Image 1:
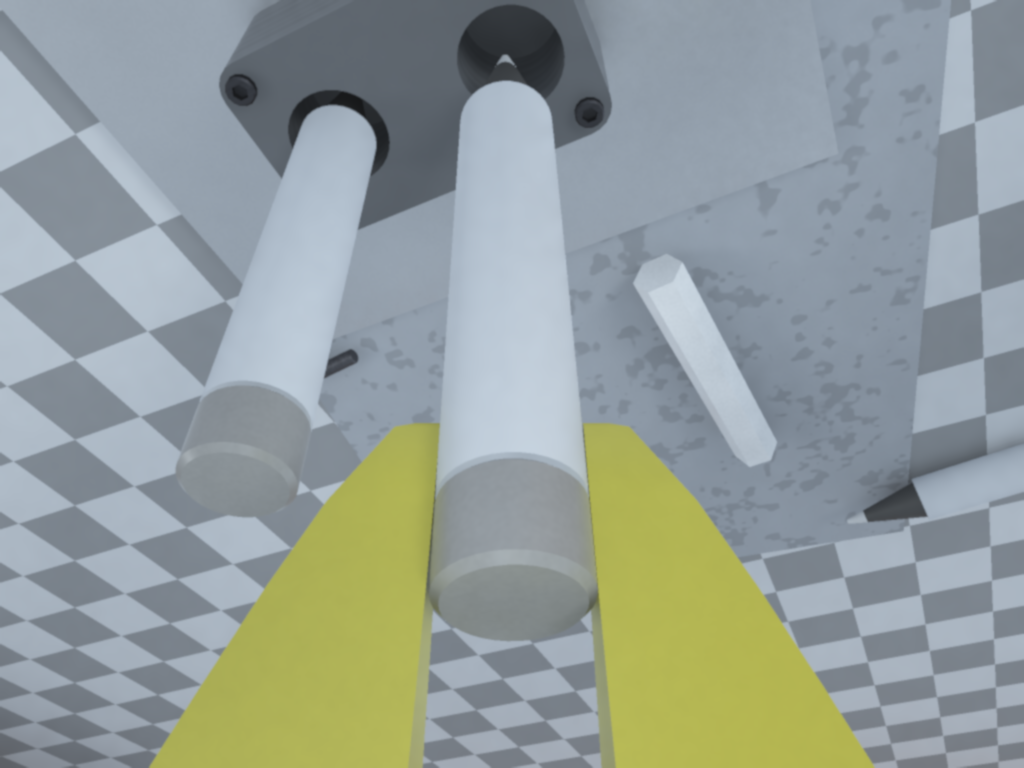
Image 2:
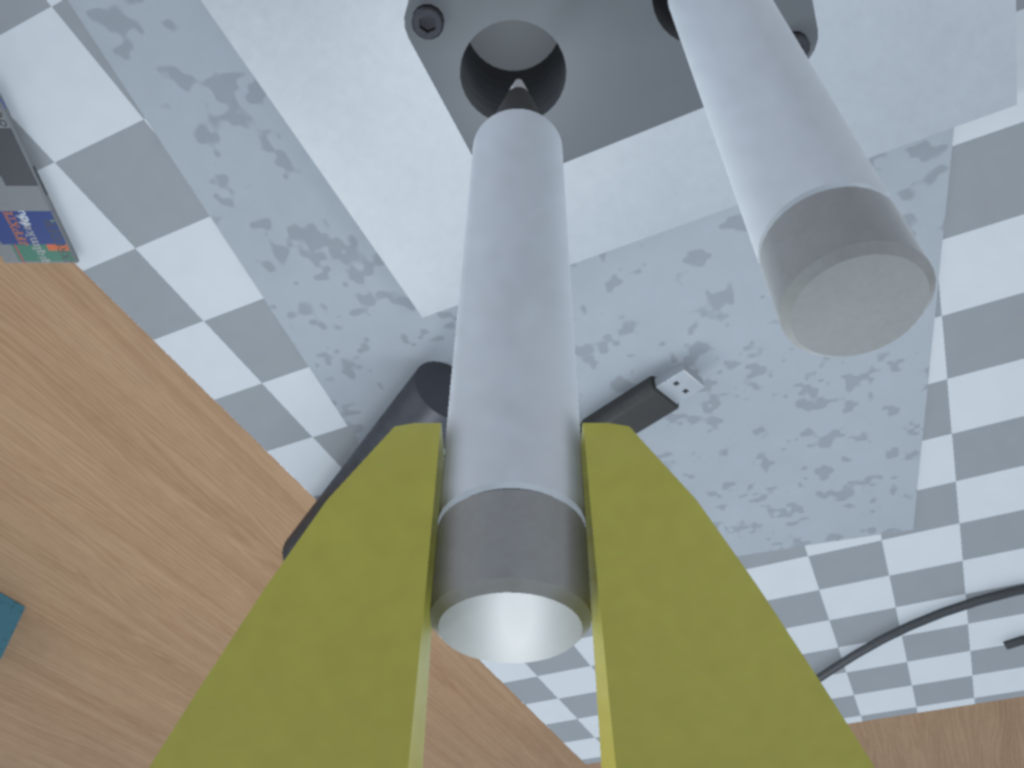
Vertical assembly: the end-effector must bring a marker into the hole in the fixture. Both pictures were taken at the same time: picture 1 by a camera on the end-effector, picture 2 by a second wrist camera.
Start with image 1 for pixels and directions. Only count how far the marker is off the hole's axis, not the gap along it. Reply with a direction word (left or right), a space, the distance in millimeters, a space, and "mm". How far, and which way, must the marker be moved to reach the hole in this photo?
right 1.2 mm
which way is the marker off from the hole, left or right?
left
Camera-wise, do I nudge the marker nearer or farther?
farther
